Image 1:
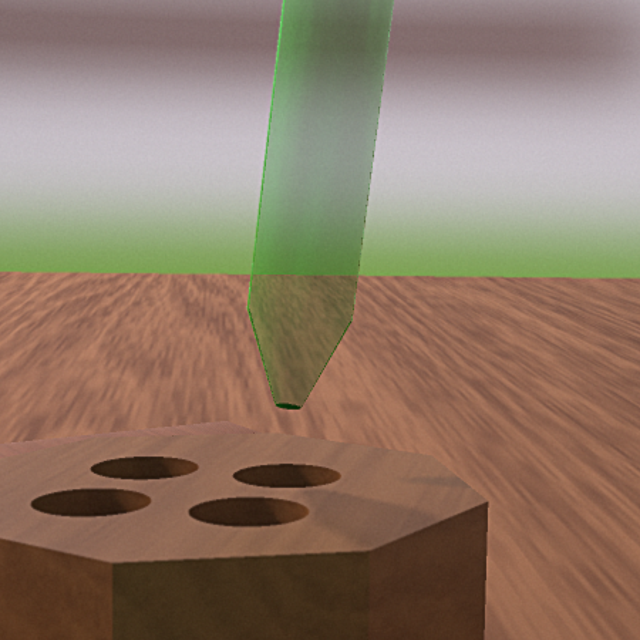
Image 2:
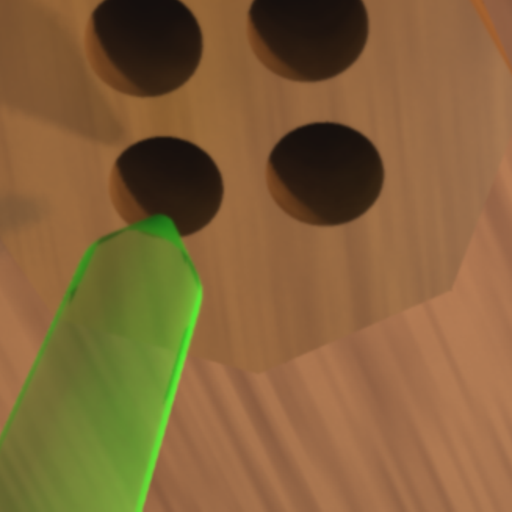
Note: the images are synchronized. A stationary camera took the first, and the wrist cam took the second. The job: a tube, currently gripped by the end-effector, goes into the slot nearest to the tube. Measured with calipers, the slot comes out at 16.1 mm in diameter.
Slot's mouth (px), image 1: (287, 475)
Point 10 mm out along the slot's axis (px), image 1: (287, 409)
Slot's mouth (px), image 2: (165, 188)
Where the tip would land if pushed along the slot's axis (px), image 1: (287, 475)
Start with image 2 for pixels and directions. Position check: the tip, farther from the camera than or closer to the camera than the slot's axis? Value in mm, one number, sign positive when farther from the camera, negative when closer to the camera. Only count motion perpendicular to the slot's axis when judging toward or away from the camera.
0.0
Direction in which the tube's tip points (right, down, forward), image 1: [-0.13, 0.98, 0.16]
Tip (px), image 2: (160, 227)
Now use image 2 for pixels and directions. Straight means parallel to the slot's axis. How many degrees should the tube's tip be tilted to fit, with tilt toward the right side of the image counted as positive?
-7°
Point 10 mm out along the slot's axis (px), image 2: (160, 225)
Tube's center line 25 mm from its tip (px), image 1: (308, 239)
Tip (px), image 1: (288, 406)
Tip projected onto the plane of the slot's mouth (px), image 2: (165, 188)
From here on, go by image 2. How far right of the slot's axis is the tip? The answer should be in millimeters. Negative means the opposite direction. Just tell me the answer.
0.0
